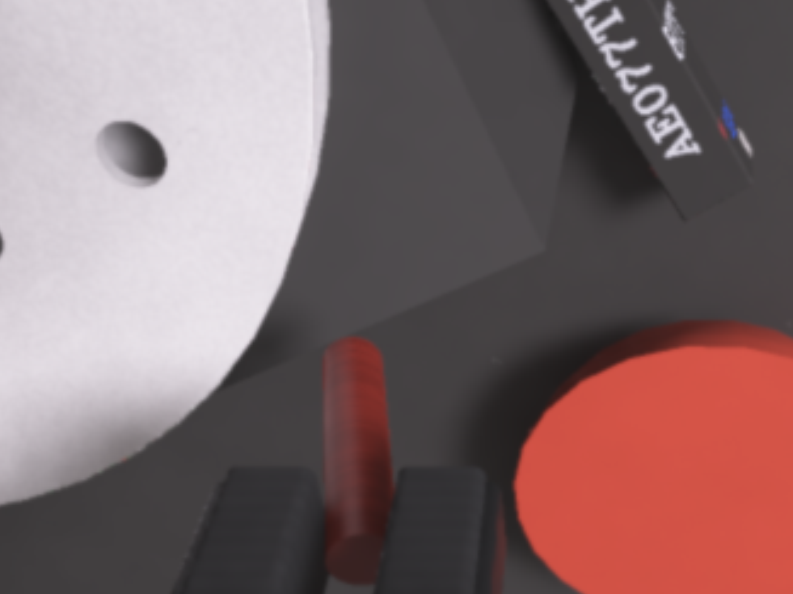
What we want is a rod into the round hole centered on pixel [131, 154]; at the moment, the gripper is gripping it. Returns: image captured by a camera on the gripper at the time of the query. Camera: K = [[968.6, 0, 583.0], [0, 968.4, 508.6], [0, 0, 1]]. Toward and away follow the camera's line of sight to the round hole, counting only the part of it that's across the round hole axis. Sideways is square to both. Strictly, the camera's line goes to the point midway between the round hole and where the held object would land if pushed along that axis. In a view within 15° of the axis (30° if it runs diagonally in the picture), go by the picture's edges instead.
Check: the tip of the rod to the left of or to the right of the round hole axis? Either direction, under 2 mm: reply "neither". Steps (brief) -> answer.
Tip at (352, 362), round hole at (131, 154)
Gap along the axis ≈ 5.7 mm
Pushed straight in, it lands at (356, 341)
Its miss has a component of 277.9 px to the right
Scale that way ≈ 7.88 px/mm
Offset = 277.9 / 7.88 = 35.3 mm
Final answer: Right
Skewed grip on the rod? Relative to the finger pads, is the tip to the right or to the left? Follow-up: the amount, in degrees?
Left, 11°
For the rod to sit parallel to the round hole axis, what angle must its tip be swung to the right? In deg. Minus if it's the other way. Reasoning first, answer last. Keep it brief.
Tip at (352, 362)
30 mm back along its center line: (360, 500)
If it were straight, that would be at (326, 496)
The difference has a component of 32.8 px to the right
At about 8.41 px/mm, that's 32.8 / 8.41 = 3.9 mm
Its tail end leans asin(3.9 / 30) = 7° that way, so its tip points to the left
Final answer: +7
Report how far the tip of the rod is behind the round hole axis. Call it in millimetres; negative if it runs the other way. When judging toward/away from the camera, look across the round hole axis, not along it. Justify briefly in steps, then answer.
Tip at (352, 362), round hole at (131, 154)
Gap along the axis ≈ 5.7 mm
Pushed straight in, it lands at (356, 341)
Its miss has a component of 75.6 px away from the viewer
Scale that way ≈ 6.39 px/mm
Offset = 75.6 / 6.39 = 11.8 mm
Final answer: +11.8
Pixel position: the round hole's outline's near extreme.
(140, 125)
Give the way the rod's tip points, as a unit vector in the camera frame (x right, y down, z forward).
[-0.20, -0.67, 0.72]
